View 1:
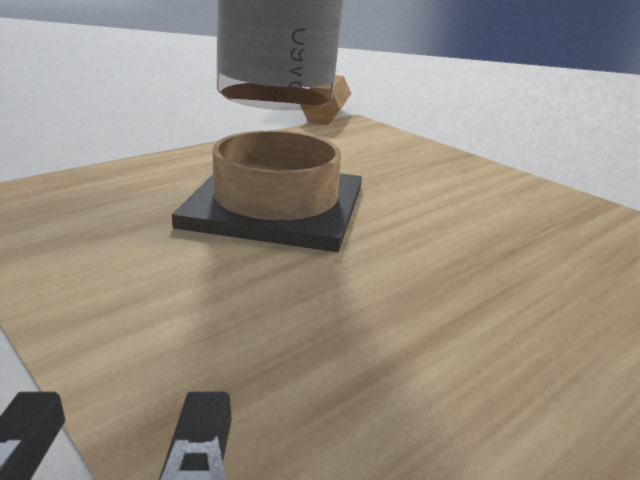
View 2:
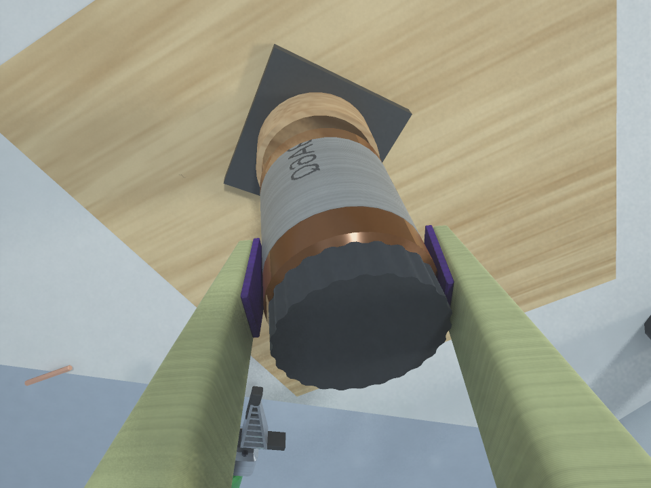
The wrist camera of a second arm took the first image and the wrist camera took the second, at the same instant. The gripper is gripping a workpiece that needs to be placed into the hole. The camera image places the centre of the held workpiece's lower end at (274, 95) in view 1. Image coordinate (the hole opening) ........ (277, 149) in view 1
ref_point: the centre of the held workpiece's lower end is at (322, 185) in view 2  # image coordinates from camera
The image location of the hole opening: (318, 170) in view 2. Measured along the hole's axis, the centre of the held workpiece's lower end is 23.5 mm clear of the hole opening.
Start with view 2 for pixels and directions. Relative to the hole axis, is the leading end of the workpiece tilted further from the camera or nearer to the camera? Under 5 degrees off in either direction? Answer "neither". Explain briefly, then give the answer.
If it were straight, the workpiece would be seen about 31° from end-on
It's seen about 32° from end-on
Its tail end leans 32 - 31 = 1° further from the camera, so its leading end points nearer to the camera
Final answer: neither
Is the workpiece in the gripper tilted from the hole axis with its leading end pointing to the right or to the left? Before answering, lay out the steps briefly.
Leading end at (322, 185)
50 mm back along its center line: (342, 264)
If it were straight, that would be at (337, 263)
The difference has a component of 5.0 px to the right
At about 3.04 px/mm, that's 5.0 / 3.04 = 1.6 mm
Its tail end leans asin(1.6 / 50) = 2° that way, so its leading end points to the left
Final answer: Left
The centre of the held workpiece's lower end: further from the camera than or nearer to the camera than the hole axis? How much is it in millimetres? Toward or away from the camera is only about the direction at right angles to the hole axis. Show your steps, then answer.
View 2: leading end at (322, 185), hole at (318, 170)
View 1: leading end at (274, 95), hole at (277, 149)
Let g be the gap along the axis, d the offset away from view 2's camera, and s the offset to the right in view 2
s ≈ 0.4 mm
In view 2 it looks 6.2 mm out along the axis: 0.49 g + 0.87 d = 6.2
In view 1 it looks 24.1 mm out along the axis: 0.95 g - 0.3 d + 0.12 s = 24.1
Solving: g = 23.4 mm, d = -6.1 mm
Final answer: Nearer, 6.1 mm
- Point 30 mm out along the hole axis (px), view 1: (279, 84)
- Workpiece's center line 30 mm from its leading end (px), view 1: (279, 26)
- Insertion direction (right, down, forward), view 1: [-0.06, 0.88, 0.47]
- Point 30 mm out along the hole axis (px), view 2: (325, 205)
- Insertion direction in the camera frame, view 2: [-0.11, -0.63, 0.77]
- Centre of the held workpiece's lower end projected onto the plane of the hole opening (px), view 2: (317, 159)
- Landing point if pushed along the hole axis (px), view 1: (273, 145)
